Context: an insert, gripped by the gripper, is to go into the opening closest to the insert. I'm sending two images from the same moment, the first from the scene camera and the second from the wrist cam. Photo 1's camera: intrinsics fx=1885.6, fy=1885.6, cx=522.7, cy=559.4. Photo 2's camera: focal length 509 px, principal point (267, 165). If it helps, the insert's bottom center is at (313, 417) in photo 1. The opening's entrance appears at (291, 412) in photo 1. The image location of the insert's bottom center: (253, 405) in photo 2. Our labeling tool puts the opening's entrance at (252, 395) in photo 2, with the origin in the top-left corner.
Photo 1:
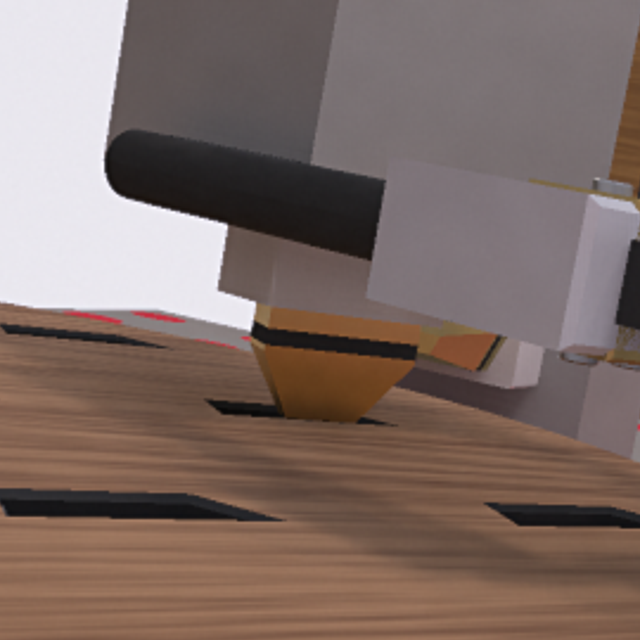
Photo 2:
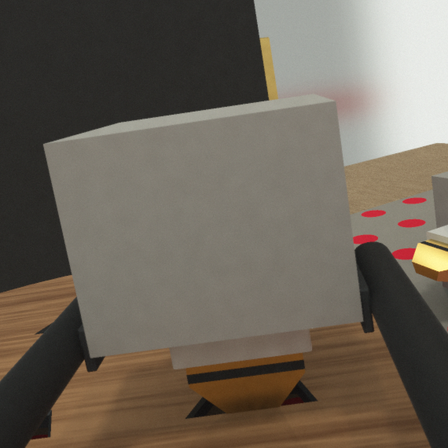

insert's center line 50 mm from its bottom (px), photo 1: (369, 102)
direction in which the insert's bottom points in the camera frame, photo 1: [-0.19, 0.96, 0.19]
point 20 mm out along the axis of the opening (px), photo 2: (240, 329)
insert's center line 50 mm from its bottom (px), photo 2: (224, 228)
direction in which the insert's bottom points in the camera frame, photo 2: [0.15, 0.98, 0.16]
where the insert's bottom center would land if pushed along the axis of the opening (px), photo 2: (253, 406)
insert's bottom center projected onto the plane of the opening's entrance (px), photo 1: (313, 419)
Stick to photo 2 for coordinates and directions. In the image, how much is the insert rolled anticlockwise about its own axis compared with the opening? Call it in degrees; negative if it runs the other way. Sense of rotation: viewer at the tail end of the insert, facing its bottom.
0
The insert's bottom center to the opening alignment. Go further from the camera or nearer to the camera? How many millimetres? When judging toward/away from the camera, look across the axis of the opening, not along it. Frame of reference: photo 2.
further, 4.9 mm
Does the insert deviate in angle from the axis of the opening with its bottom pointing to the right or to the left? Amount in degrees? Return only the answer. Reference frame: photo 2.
0 degrees
